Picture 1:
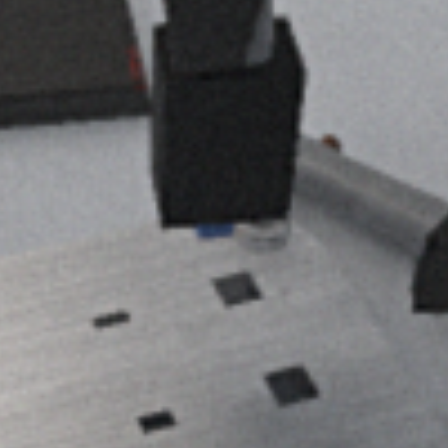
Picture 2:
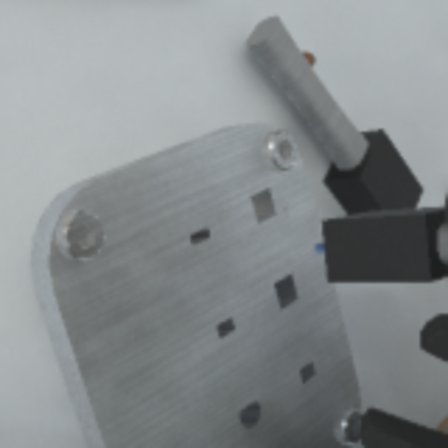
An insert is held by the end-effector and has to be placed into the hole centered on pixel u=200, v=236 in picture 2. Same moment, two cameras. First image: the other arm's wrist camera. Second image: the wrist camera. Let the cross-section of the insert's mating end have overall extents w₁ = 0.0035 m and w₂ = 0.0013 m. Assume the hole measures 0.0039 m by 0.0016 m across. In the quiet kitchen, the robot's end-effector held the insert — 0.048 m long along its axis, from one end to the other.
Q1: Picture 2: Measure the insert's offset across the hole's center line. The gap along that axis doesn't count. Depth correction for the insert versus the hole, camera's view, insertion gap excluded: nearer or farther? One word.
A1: nearer
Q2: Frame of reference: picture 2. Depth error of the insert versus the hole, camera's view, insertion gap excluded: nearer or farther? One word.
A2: farther
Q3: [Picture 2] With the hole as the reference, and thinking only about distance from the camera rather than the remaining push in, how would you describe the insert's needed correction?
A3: Closer to the camera
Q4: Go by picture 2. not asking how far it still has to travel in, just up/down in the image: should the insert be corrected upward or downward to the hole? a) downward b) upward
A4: b
